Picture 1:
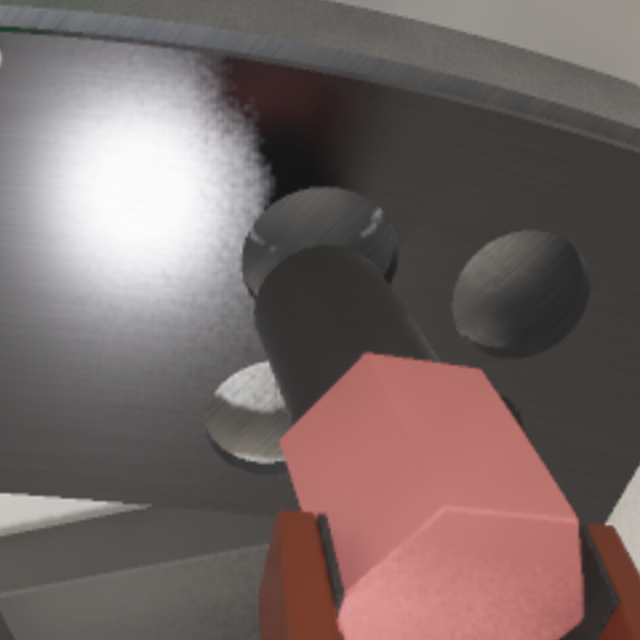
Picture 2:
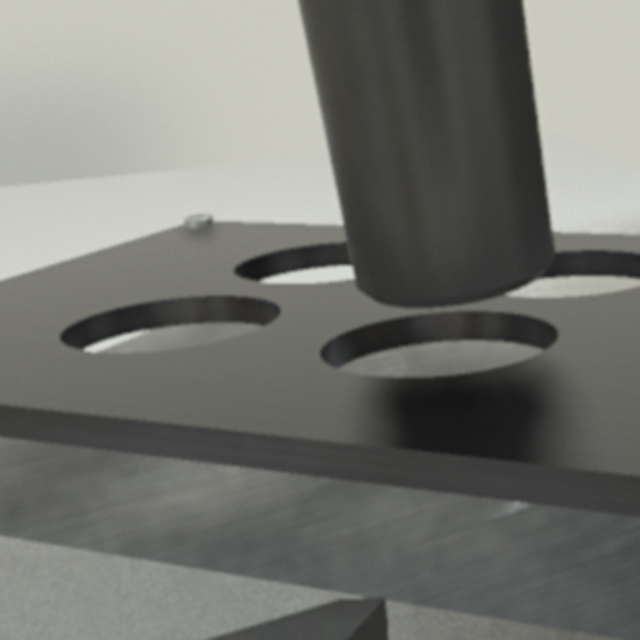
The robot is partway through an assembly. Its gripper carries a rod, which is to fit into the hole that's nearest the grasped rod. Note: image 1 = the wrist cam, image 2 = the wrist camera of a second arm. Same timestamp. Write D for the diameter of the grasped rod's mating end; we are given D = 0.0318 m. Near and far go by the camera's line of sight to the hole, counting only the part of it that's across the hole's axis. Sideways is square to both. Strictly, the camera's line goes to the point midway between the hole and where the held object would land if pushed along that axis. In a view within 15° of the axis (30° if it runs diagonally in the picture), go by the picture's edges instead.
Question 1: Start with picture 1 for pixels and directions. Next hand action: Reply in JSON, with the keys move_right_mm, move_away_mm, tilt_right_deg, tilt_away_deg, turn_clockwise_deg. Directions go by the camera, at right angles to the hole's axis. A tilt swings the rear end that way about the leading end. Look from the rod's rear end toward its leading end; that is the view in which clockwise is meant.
{"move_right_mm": 3.8, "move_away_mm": -6.7, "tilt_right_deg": -4, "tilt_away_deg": 3, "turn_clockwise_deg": 0}
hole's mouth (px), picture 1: [320, 260]
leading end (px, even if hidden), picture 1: [320, 305]
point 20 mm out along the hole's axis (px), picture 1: [338, 303]
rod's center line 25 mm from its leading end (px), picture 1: [348, 358]
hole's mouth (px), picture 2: [439, 341]
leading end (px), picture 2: [457, 279]
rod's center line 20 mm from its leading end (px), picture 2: [435, 148]
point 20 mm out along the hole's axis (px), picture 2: [426, 209]
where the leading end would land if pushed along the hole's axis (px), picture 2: [462, 328]
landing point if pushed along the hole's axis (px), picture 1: [314, 288]

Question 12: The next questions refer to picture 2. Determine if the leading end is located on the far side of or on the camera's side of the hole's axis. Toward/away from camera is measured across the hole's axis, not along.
far side

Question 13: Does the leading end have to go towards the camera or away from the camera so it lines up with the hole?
towards
